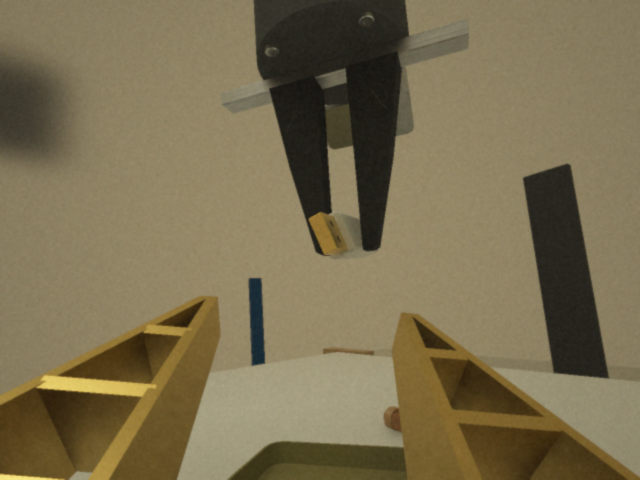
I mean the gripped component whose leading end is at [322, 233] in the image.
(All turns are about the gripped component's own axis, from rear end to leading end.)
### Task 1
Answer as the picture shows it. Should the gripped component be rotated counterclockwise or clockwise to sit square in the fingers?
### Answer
clockwise
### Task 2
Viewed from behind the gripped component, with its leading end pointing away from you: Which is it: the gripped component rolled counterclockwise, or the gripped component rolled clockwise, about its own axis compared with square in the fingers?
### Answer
clockwise
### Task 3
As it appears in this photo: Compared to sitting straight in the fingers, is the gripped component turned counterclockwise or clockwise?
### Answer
counterclockwise
